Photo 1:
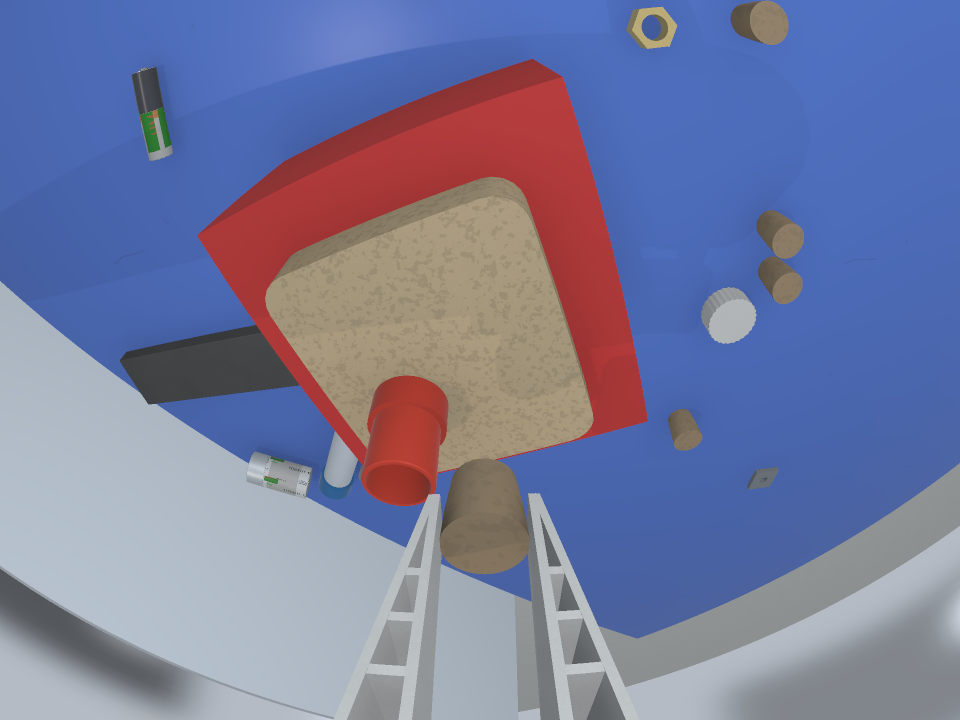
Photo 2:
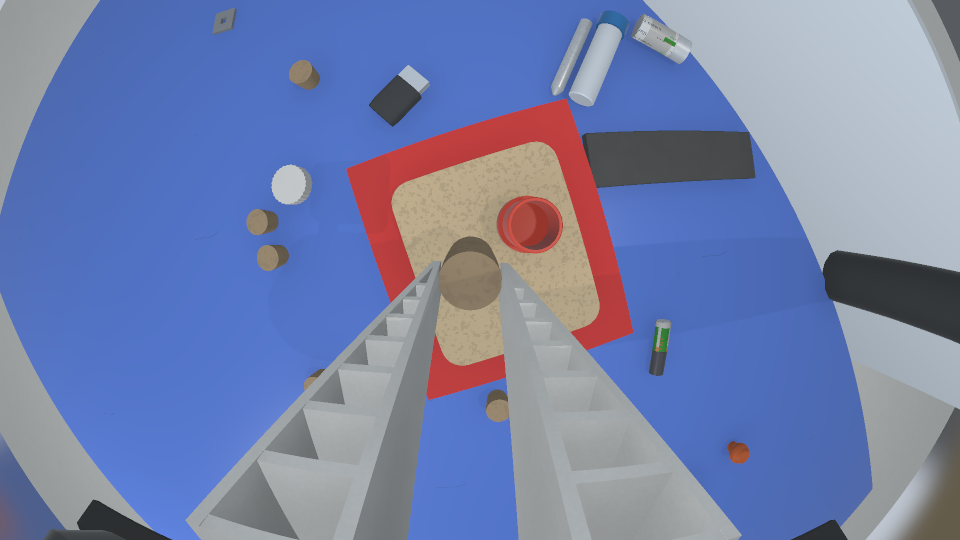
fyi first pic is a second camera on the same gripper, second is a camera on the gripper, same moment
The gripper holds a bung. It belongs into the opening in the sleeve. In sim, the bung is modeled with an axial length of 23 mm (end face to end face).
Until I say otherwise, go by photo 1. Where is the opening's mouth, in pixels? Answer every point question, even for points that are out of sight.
(398,485)
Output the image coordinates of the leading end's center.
(484,484)
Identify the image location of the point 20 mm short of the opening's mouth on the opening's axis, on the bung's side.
(390,540)
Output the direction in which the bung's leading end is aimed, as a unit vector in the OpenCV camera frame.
[0.00, -0.42, 0.91]
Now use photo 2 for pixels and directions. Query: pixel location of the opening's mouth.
(535,225)
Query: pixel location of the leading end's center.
(470,258)
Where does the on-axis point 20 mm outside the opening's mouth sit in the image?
(545,226)
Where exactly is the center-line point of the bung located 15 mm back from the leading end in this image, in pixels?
(470,272)
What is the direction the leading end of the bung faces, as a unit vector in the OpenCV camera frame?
[0.00, -0.37, 0.93]
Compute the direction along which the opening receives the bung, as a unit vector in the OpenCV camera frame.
[-0.01, -0.14, 0.99]
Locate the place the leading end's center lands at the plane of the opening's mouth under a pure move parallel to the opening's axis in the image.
(470,256)
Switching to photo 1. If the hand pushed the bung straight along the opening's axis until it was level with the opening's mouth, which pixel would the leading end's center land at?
(484,457)
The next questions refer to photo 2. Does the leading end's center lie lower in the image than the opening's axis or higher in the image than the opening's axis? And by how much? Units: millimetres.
12.9 mm lower
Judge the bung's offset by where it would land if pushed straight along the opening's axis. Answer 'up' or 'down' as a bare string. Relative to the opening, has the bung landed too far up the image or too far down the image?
down
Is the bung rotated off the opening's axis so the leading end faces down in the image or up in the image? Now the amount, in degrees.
13.9 deg up
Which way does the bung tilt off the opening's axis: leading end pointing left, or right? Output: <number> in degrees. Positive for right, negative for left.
+0.8
